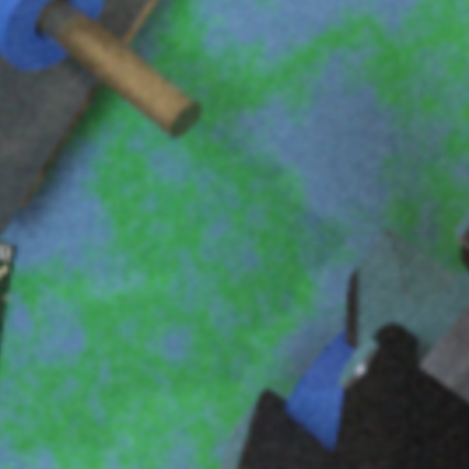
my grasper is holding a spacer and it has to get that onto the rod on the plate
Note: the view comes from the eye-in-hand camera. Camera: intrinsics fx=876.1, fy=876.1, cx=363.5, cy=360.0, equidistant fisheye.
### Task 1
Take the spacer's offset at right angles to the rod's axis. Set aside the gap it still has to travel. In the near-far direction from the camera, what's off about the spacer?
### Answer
It's too far from the camera.
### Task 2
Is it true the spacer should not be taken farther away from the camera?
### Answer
Yes
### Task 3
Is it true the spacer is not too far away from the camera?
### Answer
No
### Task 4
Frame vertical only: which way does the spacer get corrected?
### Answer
Toward the top
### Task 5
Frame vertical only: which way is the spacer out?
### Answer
Toward the bottom
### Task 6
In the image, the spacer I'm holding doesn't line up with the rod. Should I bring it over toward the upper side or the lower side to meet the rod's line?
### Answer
upper
